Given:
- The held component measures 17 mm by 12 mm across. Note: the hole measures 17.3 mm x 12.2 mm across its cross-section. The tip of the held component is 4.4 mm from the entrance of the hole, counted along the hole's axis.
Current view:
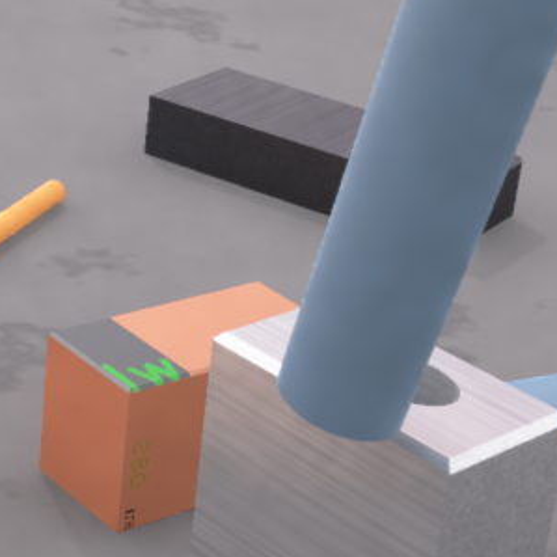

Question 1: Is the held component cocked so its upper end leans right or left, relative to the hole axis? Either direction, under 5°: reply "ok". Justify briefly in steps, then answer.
Lower end at [339, 399]
50 mm back along its center line: [452, 96]
If it were straight, that would be at [393, 19]
The difference has a component of 69.4 px right
At about 9.0 px/mm, that's 69.4 / 9.0 = 7.7 mm
Its upper end leans asin(7.7 / 50) = 9° that way, so its lower end points left
Answer: right

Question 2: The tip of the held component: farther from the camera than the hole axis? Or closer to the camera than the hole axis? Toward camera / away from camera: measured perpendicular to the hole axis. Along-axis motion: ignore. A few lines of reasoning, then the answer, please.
Lower end at [339, 399], hole at [404, 377]
Gap along the axis ≈ 4.4 mm
Pushed straight in, it lands at [335, 430]
Its miss has a component of 62.4 px closer to the camera
Scale that way ≈ 3.53 px/mm
Offset = 62.4 / 3.53 = 17.7 mm
Answer: closer

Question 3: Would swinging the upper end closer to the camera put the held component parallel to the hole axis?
no

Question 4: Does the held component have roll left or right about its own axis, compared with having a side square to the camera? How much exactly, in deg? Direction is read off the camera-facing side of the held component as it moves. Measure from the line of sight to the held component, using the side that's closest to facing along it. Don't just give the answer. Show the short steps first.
Across its lower end, its midline runs from [279, 372] to [400, 428]
Square to the camera, that would run from [277, 376] to [402, 423]
So it's rolled about 6° left
Answer: left, 6°

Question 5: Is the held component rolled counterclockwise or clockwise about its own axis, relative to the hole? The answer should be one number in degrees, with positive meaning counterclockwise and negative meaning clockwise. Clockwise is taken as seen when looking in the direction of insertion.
26

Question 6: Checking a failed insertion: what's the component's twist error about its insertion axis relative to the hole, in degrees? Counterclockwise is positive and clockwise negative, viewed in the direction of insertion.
26°
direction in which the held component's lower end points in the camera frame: [-0.20, 0.70, 0.68]
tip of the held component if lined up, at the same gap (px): [408, 349]
